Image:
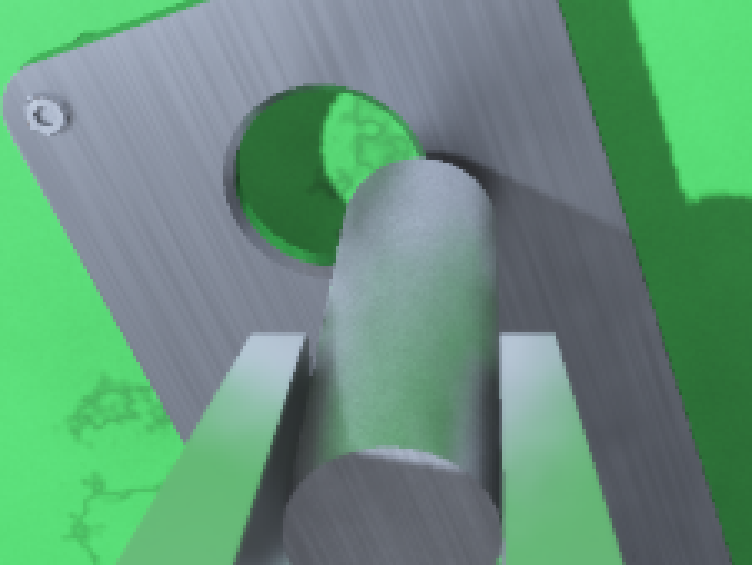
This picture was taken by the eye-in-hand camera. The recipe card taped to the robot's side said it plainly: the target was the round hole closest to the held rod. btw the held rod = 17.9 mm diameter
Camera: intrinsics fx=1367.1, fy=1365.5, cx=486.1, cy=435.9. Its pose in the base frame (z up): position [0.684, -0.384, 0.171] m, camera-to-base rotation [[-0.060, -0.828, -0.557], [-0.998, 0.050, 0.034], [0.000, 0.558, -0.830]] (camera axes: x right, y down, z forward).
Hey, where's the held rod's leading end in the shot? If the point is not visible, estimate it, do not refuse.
[420, 230]
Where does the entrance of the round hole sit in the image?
[327, 185]
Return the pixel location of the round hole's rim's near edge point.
[340, 95]
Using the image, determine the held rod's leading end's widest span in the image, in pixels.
154
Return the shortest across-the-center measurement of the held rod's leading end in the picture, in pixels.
139
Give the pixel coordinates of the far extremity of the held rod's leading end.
[408, 297]
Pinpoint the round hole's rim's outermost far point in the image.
[315, 268]
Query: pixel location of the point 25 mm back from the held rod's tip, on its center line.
[410, 337]
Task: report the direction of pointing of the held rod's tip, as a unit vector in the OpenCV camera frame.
[0.00, -0.56, 0.83]
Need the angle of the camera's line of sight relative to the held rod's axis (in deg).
25
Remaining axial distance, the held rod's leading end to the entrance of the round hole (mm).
4.1 mm
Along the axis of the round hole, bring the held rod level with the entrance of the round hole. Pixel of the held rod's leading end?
[422, 215]
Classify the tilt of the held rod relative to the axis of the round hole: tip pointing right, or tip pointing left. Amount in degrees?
0°
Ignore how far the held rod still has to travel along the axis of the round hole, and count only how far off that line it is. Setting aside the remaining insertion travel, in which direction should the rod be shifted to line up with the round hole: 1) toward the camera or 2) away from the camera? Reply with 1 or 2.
1
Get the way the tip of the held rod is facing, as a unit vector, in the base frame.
[0.00, 0.00, -1.00]
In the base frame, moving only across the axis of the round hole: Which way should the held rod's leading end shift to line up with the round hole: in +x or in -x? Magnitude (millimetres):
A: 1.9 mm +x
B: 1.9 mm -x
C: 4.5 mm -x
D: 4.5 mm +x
D
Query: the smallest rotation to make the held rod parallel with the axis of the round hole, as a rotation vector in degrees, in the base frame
[0, 0, 0]
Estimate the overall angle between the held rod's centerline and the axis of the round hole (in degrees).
0
